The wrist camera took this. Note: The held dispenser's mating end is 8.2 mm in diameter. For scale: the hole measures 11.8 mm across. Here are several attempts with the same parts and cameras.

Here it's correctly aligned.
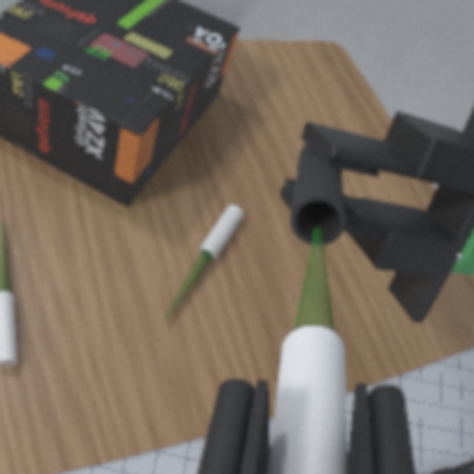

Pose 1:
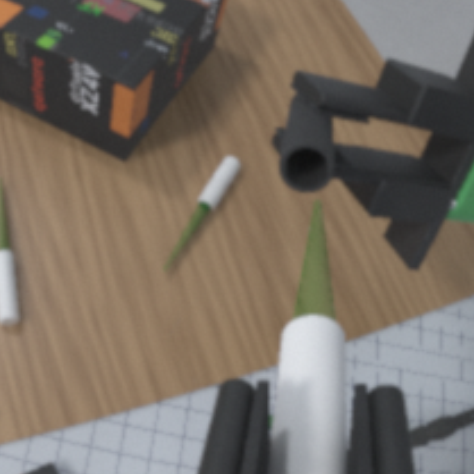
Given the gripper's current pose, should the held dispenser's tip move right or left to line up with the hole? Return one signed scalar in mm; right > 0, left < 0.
-3
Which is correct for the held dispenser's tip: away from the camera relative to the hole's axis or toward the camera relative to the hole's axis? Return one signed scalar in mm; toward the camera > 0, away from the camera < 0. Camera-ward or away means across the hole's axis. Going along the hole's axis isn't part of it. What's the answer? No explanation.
-4
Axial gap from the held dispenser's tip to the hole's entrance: 12 mm

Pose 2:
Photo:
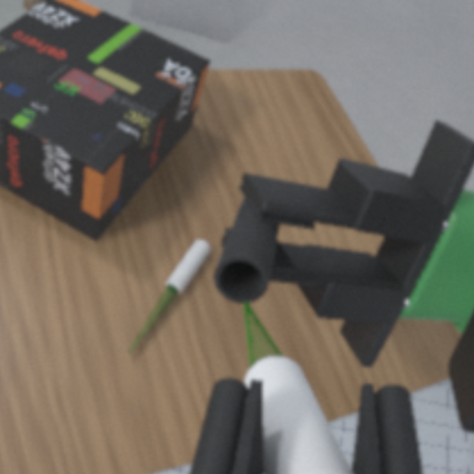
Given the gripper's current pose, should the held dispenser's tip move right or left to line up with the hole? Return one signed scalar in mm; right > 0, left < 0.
-3
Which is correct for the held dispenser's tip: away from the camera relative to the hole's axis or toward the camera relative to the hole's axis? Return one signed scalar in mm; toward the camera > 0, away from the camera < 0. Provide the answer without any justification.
-5
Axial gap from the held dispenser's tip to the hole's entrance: 4 mm
